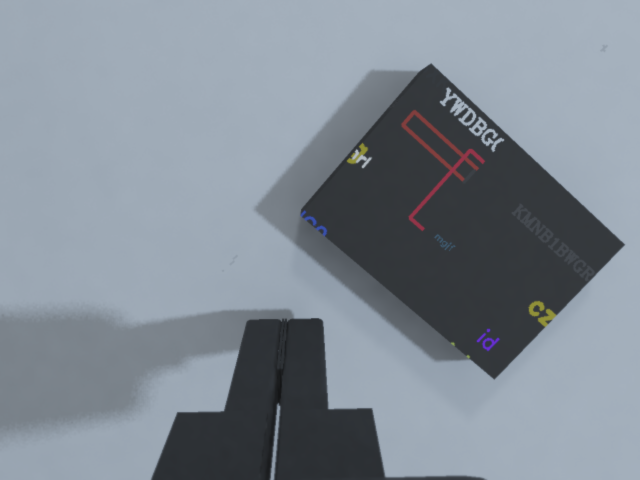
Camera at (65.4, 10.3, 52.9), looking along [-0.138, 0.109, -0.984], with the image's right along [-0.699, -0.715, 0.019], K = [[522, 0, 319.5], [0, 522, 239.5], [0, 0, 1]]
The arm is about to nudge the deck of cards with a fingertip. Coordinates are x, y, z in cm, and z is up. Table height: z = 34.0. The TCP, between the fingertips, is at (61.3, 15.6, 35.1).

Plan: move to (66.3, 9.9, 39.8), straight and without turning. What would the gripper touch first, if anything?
Nothing

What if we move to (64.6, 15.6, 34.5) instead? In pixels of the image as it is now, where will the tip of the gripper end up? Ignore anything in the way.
(219, 266)
